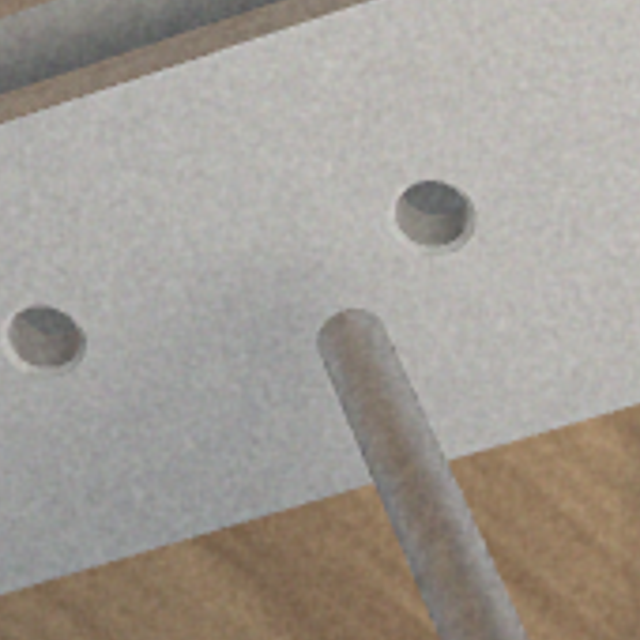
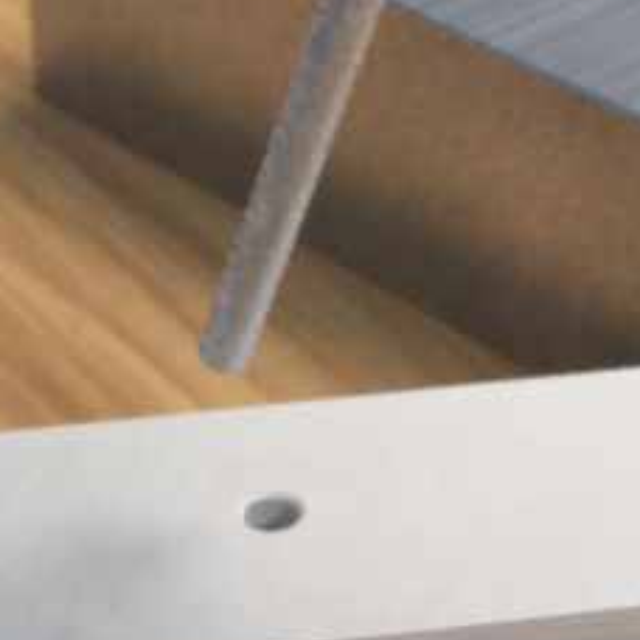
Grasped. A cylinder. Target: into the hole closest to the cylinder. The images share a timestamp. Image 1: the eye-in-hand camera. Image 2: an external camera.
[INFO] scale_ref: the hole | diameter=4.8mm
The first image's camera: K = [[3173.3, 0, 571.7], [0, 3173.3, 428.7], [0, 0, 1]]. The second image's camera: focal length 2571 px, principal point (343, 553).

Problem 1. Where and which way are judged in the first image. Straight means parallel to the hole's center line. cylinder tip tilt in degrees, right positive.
-17.8

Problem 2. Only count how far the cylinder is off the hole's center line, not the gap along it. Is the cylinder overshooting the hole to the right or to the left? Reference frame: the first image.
left

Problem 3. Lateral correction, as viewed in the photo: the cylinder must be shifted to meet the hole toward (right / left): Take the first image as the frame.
Right
